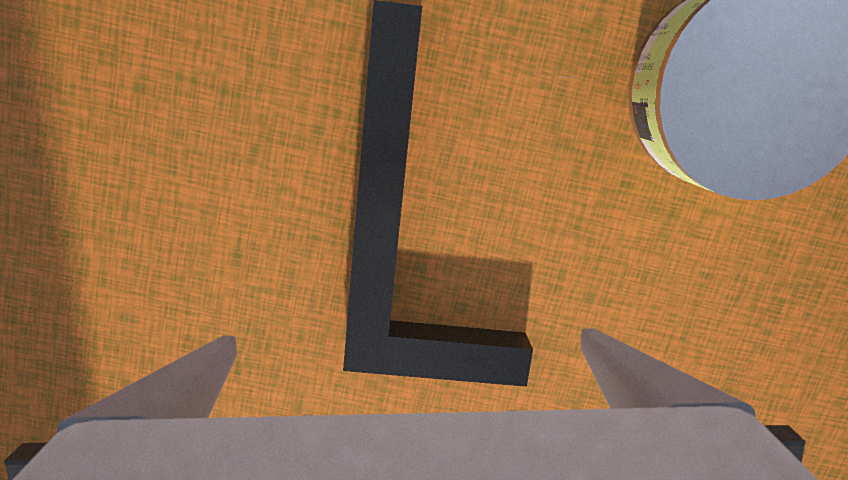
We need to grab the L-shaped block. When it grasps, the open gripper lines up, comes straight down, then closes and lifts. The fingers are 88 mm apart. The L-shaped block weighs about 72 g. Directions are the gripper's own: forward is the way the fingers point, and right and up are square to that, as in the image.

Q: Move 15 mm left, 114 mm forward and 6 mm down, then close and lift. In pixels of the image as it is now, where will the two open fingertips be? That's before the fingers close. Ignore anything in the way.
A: (271, 243) and (473, 240)

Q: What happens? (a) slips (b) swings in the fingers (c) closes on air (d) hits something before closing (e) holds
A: e

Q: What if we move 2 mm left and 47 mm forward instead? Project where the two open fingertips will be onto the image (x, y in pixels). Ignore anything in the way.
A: (267, 283) and (535, 279)
